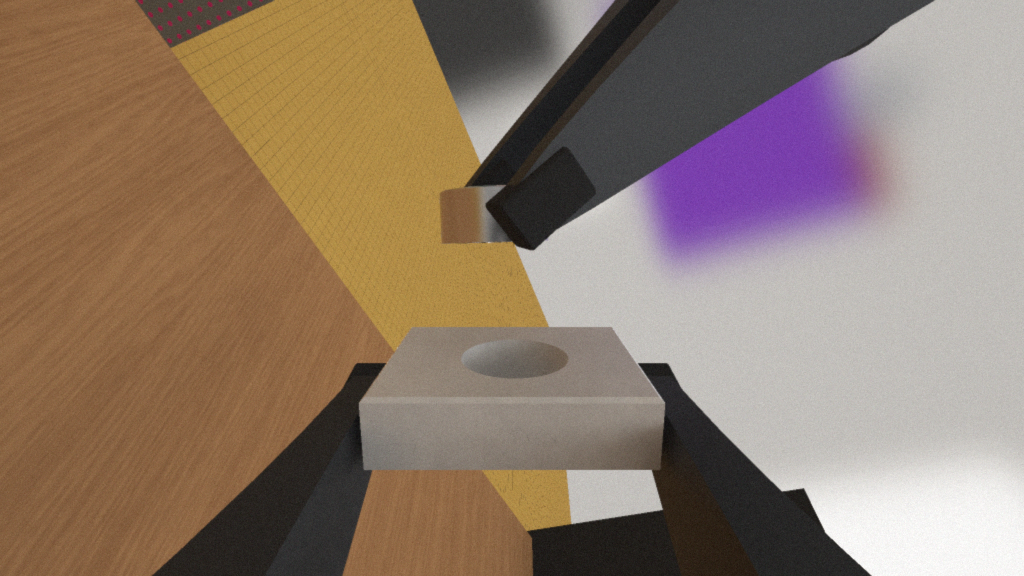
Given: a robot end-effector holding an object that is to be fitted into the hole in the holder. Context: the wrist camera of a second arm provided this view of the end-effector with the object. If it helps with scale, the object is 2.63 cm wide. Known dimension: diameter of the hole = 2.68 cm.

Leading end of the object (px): (495, 242)
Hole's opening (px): (514, 356)
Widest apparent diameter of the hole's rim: 107 px
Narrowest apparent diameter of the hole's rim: 39 px
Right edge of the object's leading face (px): (548, 240)
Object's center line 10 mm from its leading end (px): (493, 201)
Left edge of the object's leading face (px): (442, 243)
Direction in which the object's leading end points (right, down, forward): [0.03, 1.00, 0.09]
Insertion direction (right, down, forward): [0.00, 0.98, 0.22]
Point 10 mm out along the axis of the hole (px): (514, 318)
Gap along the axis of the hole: 28.4 mm
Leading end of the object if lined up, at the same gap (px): (515, 244)
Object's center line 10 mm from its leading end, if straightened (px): (494, 200)
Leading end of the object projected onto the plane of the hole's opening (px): (496, 350)
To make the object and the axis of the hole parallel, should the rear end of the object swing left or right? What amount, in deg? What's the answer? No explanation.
1.7° right
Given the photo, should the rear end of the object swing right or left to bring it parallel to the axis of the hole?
Right
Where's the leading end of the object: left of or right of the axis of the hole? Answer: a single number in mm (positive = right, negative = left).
-4.8
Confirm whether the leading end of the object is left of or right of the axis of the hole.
Left
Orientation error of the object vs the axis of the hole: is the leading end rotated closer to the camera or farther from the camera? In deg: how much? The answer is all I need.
7.5° closer
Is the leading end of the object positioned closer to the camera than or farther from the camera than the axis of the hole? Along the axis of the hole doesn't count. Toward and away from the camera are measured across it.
Farther
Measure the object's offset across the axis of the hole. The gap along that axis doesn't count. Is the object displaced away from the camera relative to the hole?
Yes
